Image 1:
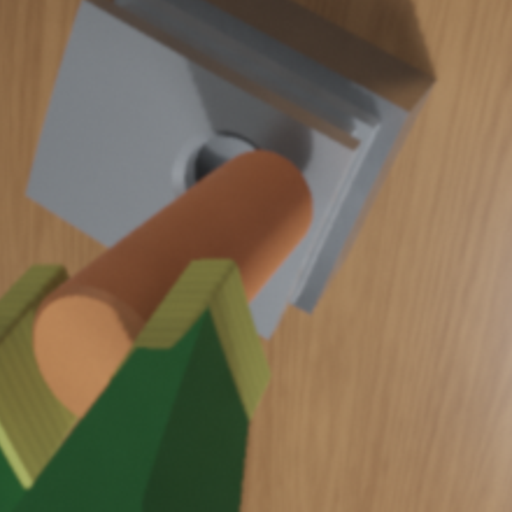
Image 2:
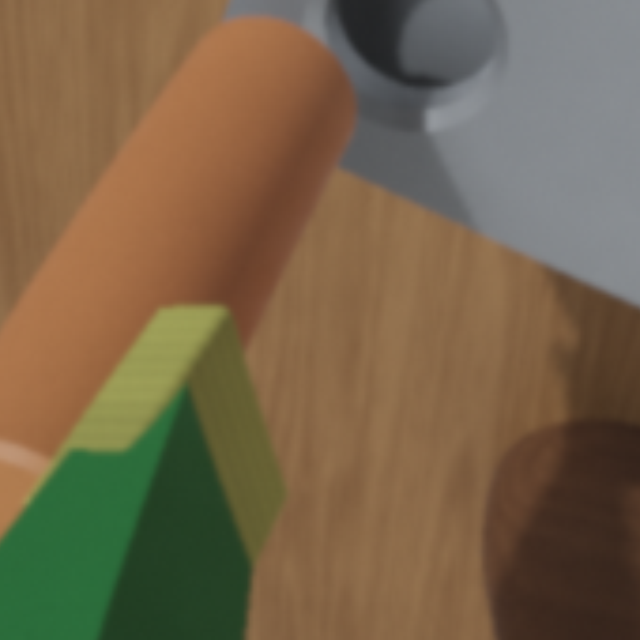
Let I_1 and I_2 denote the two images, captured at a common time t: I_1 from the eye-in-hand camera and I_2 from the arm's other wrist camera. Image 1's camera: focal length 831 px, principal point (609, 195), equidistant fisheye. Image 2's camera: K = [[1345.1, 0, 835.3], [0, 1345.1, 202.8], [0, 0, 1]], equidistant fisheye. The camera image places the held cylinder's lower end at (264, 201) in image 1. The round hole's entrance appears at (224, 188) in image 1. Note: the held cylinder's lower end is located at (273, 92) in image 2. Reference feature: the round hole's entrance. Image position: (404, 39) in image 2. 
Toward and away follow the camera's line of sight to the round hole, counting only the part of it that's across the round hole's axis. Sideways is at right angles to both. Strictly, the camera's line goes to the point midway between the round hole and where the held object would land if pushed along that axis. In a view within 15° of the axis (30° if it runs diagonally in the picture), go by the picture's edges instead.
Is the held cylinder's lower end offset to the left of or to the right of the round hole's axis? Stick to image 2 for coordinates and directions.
left
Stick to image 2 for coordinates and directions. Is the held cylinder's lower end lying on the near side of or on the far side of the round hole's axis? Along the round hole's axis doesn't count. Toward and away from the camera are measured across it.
far side
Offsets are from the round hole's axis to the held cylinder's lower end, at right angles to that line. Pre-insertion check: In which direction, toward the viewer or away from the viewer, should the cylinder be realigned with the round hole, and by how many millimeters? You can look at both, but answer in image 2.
Toward the viewer, 9.0 mm
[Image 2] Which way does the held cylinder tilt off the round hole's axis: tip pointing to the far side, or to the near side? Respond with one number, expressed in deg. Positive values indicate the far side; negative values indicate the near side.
-2
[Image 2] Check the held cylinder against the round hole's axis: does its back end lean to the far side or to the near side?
far side
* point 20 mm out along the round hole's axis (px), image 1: (184, 223)
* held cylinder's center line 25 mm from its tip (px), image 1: (215, 247)
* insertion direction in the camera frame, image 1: [-0.03, -0.33, 0.94]
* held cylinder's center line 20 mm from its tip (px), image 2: (211, 194)
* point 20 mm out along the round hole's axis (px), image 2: (357, 125)
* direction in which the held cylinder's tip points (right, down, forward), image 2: [0.00, -0.59, 0.81]
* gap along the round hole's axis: 10.5 mm
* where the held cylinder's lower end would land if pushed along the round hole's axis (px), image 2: (302, 49)
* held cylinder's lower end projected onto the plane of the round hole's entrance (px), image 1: (282, 184)
